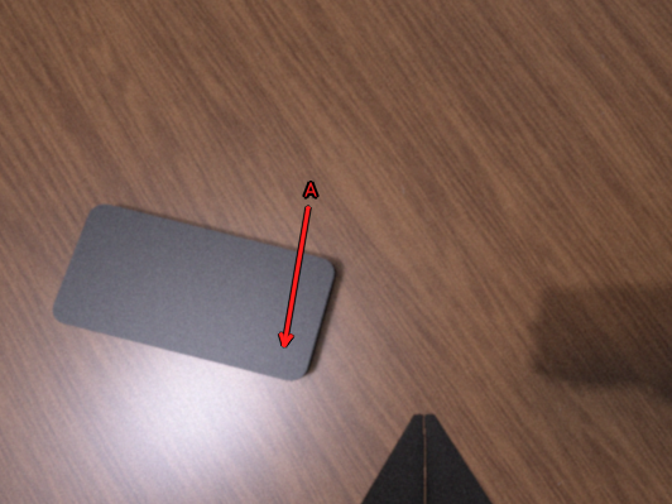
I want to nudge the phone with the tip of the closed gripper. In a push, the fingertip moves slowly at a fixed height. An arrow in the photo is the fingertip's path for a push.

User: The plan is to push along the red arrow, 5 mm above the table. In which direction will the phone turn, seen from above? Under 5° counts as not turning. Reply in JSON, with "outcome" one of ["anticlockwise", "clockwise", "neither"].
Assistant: {"outcome": "clockwise"}
